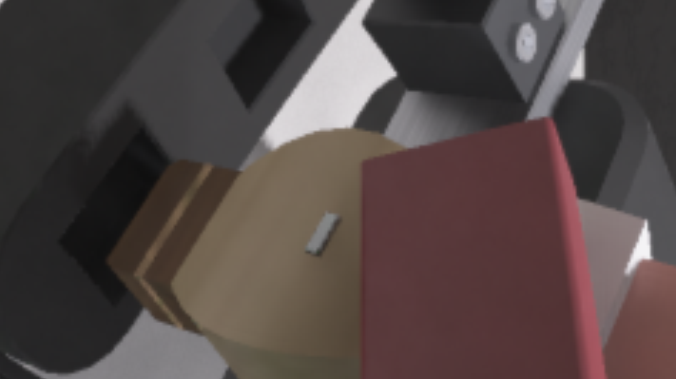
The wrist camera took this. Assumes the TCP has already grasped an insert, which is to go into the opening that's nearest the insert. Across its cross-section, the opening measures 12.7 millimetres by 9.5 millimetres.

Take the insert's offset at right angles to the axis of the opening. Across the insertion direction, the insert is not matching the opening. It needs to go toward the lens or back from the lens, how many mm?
Toward the lens, 1.6 mm.

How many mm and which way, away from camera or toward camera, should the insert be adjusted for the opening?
1.6 mm toward the camera.

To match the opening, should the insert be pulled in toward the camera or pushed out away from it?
Pulled in

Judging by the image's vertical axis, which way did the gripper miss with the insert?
Down

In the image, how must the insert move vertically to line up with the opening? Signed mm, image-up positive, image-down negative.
+1.1 mm

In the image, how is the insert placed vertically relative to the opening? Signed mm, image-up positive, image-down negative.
-1.1 mm

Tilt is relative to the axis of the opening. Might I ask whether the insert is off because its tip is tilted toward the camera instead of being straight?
Yes

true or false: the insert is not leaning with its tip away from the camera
true

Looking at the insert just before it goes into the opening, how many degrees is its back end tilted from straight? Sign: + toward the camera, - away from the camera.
-2°

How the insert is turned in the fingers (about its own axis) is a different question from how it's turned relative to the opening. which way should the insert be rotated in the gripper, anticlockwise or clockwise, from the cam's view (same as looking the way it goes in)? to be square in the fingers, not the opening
anticlockwise

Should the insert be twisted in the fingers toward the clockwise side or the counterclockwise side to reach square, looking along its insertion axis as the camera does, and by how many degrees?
the counterclockwise side, 5 degrees

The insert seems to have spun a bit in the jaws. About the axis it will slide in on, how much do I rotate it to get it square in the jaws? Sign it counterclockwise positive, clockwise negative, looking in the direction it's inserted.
5°
